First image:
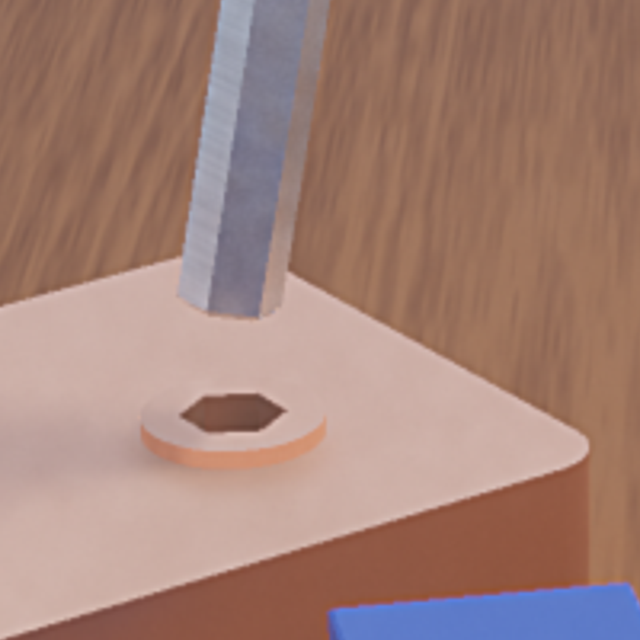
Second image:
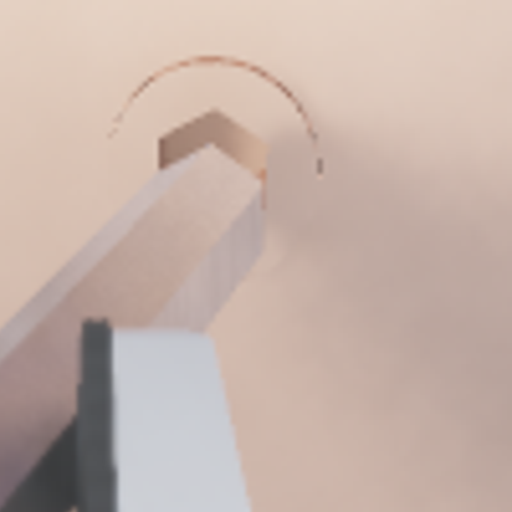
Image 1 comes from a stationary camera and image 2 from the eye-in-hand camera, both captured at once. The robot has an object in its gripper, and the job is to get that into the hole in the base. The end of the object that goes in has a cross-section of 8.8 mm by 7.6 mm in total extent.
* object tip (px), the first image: (228,307)
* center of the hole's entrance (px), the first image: (232,413)
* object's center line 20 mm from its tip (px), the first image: (264,76)
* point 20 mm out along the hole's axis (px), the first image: (225,193)
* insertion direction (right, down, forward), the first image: [0.08, 0.90, 0.42]
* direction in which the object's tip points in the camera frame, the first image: [-0.11, 0.94, 0.33]
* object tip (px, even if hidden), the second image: (212,209)
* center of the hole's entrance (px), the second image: (212,173)
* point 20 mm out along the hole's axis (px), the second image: (198,266)
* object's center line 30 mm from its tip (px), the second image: (71,371)
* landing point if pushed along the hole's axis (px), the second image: (217,166)
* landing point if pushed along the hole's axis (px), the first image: (232,416)
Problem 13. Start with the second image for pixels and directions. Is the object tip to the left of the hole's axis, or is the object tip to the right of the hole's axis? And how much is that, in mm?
right, 0.3 mm
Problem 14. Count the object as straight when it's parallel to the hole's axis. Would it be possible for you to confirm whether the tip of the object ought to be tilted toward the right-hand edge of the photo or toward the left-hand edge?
It ought to be tilted toward the left-hand edge.
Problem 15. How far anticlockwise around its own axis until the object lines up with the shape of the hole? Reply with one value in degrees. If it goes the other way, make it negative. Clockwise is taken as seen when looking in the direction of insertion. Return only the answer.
-1.7
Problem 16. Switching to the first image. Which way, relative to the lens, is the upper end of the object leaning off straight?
Away from the lens
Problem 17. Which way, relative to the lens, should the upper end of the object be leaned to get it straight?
Toward the lens
